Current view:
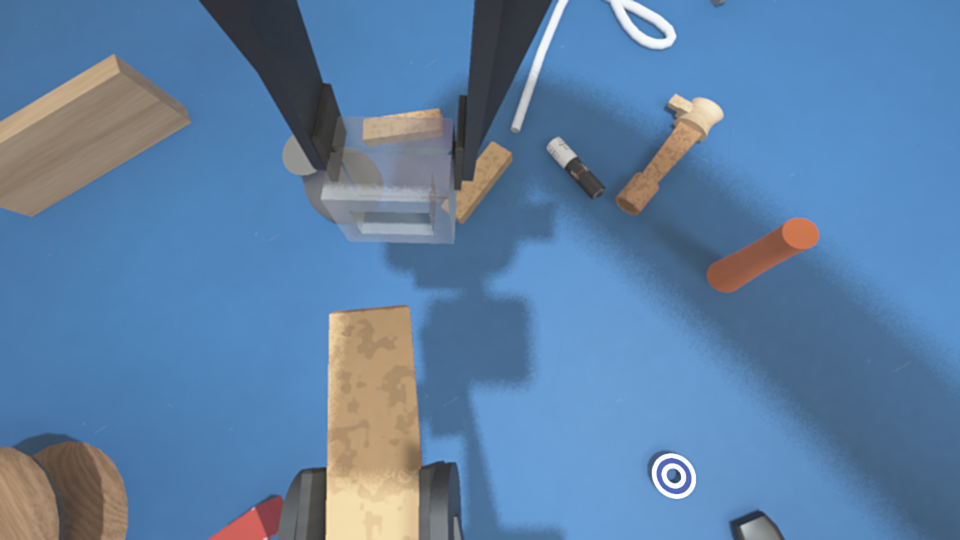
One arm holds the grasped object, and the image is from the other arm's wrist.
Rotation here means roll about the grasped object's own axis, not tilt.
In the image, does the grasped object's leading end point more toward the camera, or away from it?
away
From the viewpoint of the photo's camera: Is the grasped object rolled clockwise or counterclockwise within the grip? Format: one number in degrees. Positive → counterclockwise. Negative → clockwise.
-12
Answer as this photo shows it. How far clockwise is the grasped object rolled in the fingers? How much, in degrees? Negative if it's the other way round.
12
